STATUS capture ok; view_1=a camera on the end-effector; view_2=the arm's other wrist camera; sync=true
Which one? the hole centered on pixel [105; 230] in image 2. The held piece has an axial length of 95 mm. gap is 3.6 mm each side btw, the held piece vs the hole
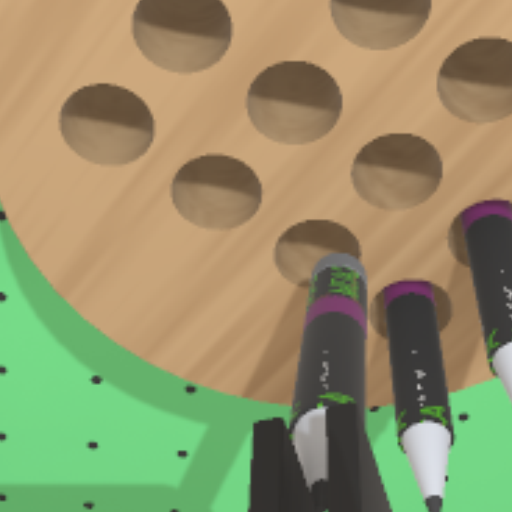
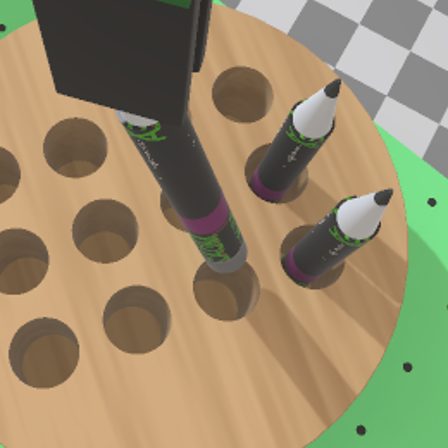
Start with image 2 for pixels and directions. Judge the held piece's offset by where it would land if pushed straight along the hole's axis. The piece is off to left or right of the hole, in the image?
Right

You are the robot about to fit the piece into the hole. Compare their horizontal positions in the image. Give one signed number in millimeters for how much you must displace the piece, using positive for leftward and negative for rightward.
+30.8 mm

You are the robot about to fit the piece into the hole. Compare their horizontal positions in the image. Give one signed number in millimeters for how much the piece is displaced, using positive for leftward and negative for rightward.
-30.8 mm

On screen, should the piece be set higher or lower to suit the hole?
higher

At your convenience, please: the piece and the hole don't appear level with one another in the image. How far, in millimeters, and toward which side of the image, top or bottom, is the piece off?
Toward the bottom, 9.3 mm

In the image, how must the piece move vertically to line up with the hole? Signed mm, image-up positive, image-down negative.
+9.3 mm

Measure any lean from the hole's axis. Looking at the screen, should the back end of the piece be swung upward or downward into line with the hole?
downward

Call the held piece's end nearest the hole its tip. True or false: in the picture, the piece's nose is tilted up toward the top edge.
False

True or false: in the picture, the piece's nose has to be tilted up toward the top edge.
True

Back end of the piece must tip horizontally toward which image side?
Right

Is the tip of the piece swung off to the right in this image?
Yes.
